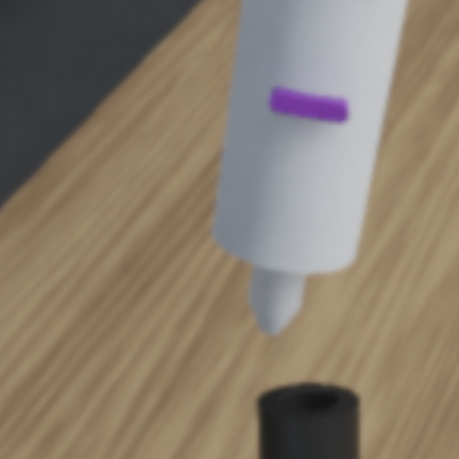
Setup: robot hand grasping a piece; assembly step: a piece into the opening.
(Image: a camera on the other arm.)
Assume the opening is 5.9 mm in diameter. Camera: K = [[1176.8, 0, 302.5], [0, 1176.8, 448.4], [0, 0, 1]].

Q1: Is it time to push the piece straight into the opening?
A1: Not yet. Tilt the piece's back end 10° left and 11° farther from the camera, pivoting on its leading end. Shift the piece 3.7 mm right and 3.6 mm closer to the camera. Then push it straight in.
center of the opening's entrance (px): (308, 399)
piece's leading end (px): (269, 328)
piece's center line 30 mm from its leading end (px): (320, 22)
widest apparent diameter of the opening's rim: 59 px
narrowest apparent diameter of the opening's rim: 20 px
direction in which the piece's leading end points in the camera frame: [-0.16, 0.83, 0.54]
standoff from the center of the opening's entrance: 6.3 mm
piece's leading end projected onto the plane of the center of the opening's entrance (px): (271, 388)
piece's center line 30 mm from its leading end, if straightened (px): (260, 9)
